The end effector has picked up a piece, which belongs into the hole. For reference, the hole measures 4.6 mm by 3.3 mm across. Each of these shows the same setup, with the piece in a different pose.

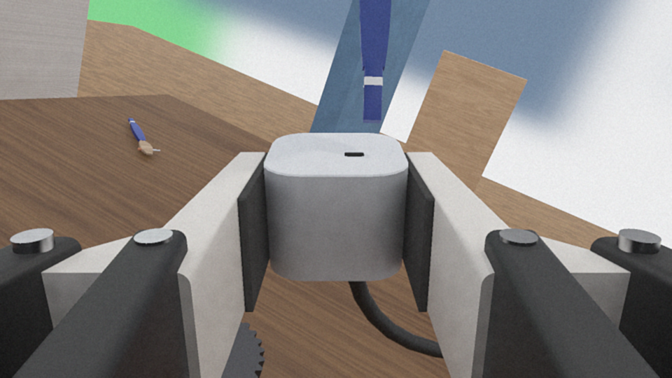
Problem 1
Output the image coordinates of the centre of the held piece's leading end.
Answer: (372, 121)

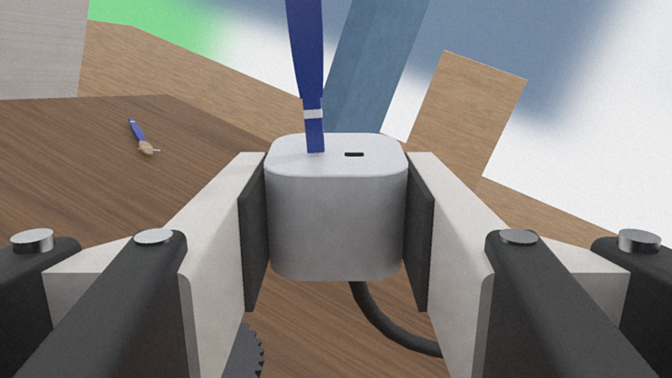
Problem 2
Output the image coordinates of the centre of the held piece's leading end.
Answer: (316, 151)

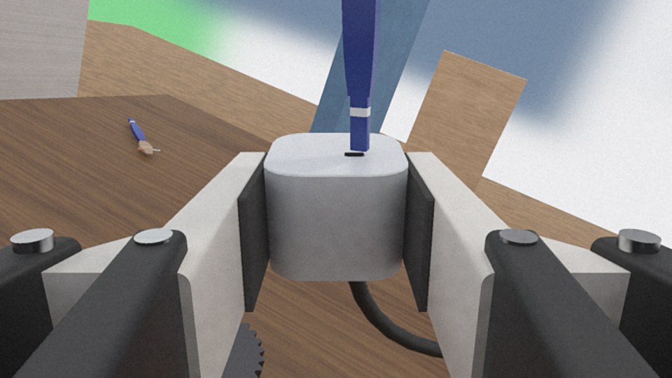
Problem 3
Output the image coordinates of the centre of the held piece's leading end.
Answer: (359, 149)

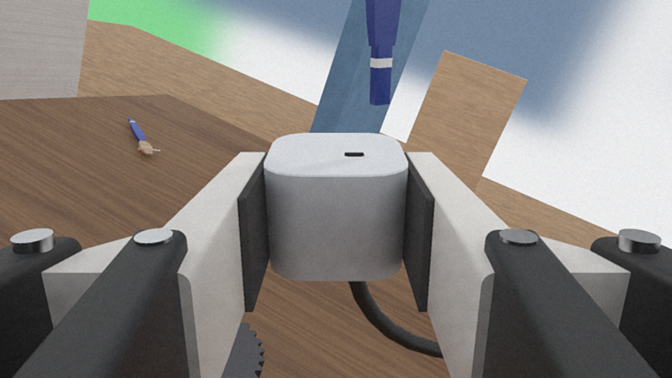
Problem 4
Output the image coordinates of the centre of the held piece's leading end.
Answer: (379, 103)

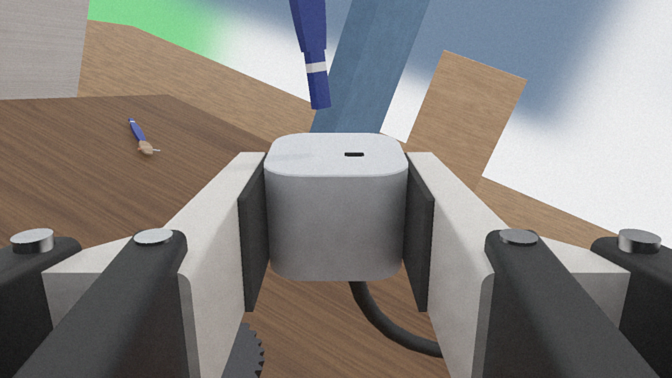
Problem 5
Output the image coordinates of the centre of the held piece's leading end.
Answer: (321, 108)

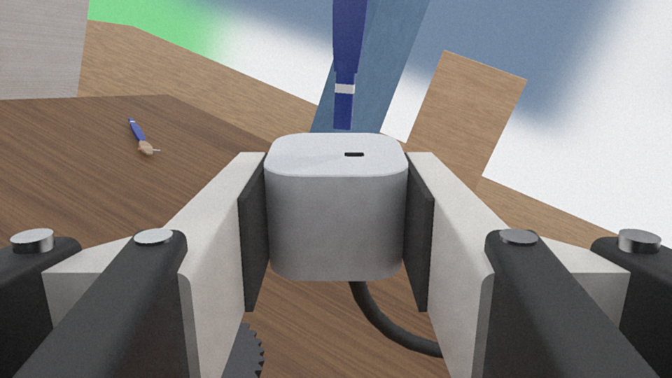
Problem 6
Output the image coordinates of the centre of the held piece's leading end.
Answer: (342, 128)

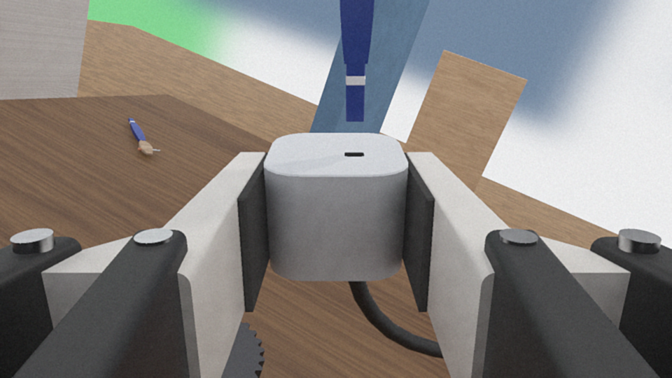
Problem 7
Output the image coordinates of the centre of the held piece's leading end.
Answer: (354, 120)

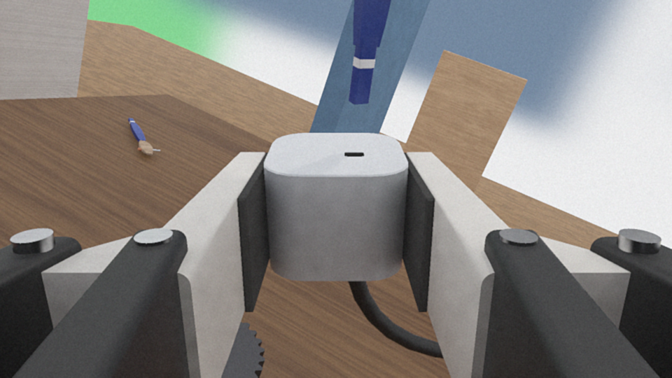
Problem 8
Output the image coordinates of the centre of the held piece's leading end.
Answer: (358, 102)
